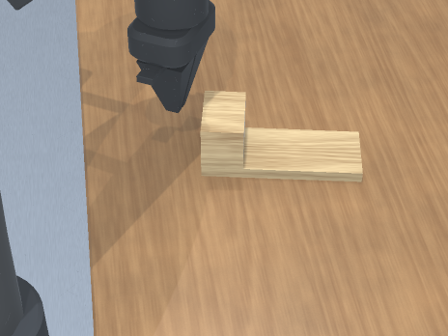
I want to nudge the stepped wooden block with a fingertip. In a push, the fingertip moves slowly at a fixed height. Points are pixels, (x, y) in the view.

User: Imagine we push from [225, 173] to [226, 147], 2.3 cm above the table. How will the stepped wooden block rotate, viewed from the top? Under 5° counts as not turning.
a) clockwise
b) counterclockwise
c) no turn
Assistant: a

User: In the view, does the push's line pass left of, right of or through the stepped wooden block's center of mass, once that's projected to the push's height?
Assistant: Left of it

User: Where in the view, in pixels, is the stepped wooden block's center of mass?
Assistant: [252, 141]

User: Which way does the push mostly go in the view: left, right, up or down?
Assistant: up
